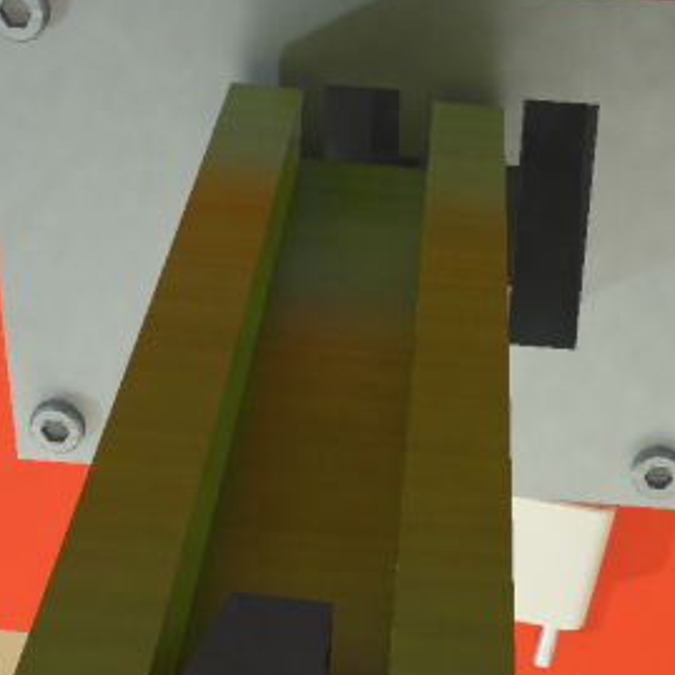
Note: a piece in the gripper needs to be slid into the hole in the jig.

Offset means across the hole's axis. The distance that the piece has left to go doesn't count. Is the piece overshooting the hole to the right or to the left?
left
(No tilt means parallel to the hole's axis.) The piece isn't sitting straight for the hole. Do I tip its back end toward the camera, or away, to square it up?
Away
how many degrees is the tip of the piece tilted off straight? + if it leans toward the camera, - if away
-3°
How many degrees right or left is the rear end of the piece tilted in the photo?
2° right.
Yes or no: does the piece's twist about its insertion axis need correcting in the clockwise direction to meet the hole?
No
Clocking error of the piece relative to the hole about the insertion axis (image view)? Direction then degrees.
CW 2 deg
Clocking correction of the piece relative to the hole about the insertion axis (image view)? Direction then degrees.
CCW 2 deg
